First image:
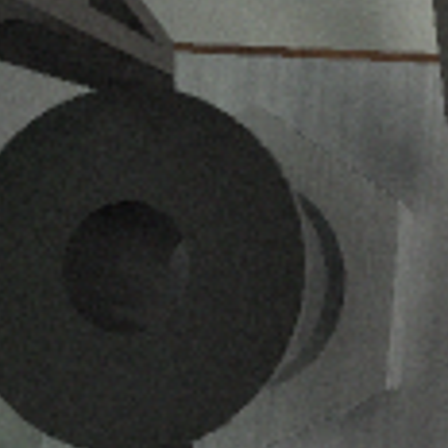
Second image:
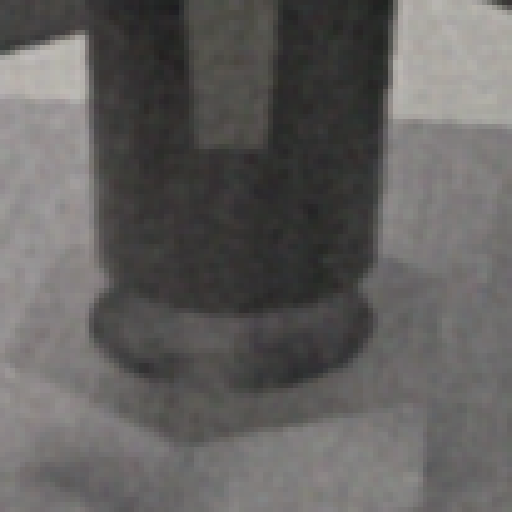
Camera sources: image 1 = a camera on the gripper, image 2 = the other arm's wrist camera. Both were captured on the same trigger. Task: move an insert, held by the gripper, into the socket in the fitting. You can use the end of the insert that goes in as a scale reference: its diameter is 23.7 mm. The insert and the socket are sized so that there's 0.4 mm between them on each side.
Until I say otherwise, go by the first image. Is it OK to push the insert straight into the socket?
Yes. It's lined up and straight, so push it straight in.
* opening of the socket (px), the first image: (238, 282)
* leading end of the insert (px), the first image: (217, 279)
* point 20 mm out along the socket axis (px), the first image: (183, 275)
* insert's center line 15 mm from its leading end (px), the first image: (174, 273)
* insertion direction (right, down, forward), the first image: [0.22, 0.12, 0.97]
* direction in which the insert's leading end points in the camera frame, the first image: [0.22, 0.12, 0.97]
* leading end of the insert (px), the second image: (235, 245)
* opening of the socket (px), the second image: (230, 317)
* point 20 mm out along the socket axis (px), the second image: (233, 94)
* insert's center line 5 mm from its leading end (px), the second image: (236, 189)
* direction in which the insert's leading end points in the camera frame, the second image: [0.05, 0.81, 0.59]
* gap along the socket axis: 0.007 m
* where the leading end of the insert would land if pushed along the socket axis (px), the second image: (234, 318)
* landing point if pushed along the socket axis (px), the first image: (235, 281)
